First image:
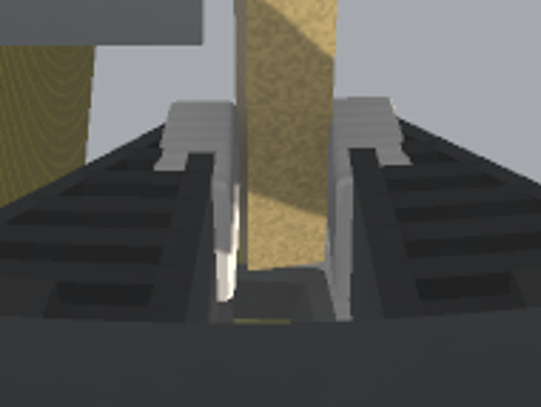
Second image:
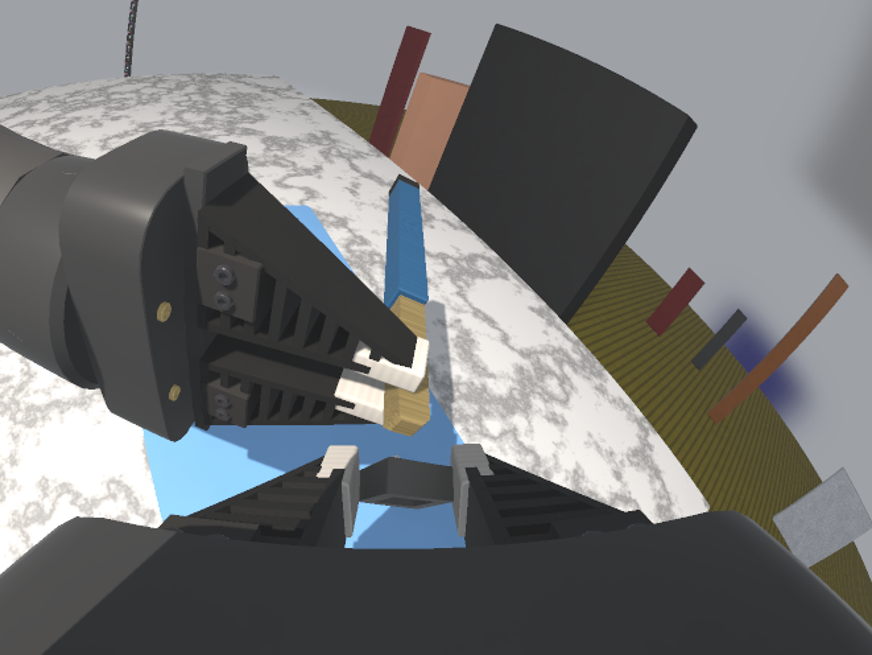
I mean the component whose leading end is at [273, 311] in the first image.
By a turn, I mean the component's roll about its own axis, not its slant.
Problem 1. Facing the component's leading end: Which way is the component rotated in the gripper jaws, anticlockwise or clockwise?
Anticlockwise
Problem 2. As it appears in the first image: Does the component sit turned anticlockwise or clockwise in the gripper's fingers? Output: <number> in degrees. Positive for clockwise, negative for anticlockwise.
-28
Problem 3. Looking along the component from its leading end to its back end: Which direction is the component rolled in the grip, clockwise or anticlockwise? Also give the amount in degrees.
Anticlockwise, 28 degrees
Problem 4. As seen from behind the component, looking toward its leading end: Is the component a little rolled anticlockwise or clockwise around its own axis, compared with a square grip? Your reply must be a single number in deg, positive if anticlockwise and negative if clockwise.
-28
